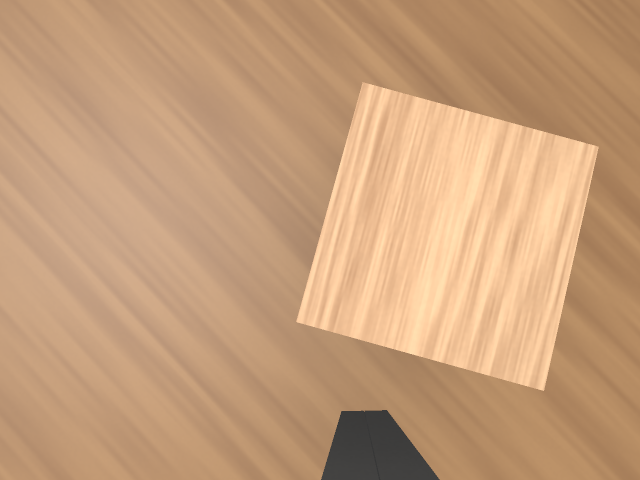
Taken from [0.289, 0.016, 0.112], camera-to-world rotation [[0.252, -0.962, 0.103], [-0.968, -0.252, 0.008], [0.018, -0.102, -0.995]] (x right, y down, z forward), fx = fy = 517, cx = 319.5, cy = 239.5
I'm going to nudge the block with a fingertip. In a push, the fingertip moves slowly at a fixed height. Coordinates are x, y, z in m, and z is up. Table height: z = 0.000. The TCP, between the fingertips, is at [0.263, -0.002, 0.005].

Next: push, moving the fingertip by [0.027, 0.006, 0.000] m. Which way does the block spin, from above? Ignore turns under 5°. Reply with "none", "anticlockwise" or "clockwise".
clockwise
